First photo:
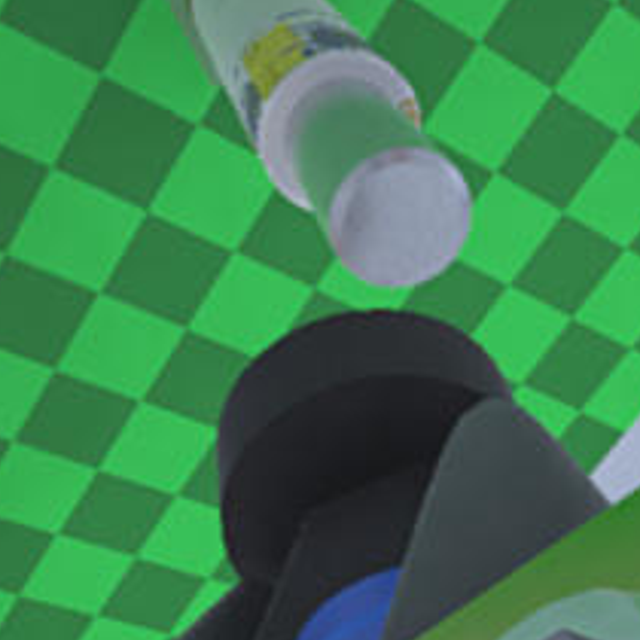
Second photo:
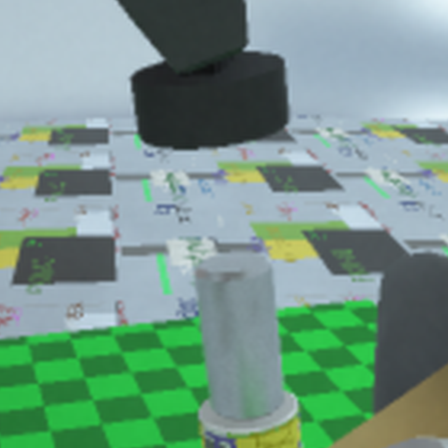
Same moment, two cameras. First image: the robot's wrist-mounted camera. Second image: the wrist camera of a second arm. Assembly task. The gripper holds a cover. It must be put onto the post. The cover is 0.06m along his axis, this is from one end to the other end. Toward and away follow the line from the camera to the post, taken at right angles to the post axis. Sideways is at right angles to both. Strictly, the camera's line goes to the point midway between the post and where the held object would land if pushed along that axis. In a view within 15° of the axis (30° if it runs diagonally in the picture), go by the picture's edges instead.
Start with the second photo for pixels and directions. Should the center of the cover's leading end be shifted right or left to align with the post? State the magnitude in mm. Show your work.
Leading end at (214, 127), post at (232, 261)
Gap along the axis ≈ 29.8 mm
Pushed straight on, it lands at (230, 284)
Its miss has a component of 3.9 px left
Scale that way ≈ 5.14 px/mm
Offset = 3.9 / 5.14 = 0.8 mm
=> 0.8 mm right
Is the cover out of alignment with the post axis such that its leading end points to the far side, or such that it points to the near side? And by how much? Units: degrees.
6 degrees to the far side
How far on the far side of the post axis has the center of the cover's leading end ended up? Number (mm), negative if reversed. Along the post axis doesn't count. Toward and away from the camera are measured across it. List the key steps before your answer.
The second photo: leading end at (214, 127), post at (232, 261)
The first photo: leading end at (367, 439), post at (404, 223)
Let g be the gap along the axis, d the offset away from the second photo's camera, and s the offset to the right in the second photo
s ≈ -0.8 mm
In the second photo it looks 24.2 mm out along the axis: 0.95 g + 0.3 d = 24.2
In the first photo it looks -13.9 mm across the axis (right is positive): 0.99 d + 0.13 s = -13.9
Solving: g = 29.9 mm, d = -13.9 mm
=> -13.9
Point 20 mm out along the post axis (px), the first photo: (456, 297)
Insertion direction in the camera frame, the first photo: [-0.22, -0.49, 0.84]
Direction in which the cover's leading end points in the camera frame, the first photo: [-0.13, -0.56, 0.82]
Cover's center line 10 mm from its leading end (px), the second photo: (207, 72)
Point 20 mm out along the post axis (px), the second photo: (222, 164)
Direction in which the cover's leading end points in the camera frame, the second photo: [0.09, 0.88, 0.47]
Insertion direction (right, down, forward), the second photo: [0.09, 0.92, 0.37]
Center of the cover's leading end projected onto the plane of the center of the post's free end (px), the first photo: (307, 305)
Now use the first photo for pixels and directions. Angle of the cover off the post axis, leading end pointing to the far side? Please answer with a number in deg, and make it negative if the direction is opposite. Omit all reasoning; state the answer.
-1
